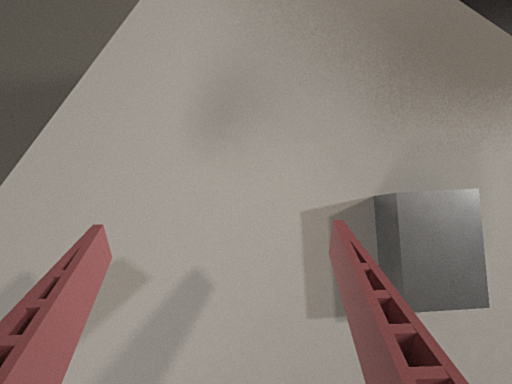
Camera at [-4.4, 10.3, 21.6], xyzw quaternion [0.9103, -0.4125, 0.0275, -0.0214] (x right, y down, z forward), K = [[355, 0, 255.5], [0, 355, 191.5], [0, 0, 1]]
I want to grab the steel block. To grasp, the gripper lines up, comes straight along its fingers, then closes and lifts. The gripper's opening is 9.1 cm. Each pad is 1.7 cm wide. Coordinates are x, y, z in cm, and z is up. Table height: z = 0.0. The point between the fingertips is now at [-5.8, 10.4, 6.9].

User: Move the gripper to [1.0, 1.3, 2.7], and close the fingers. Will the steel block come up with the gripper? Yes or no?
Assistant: Yes
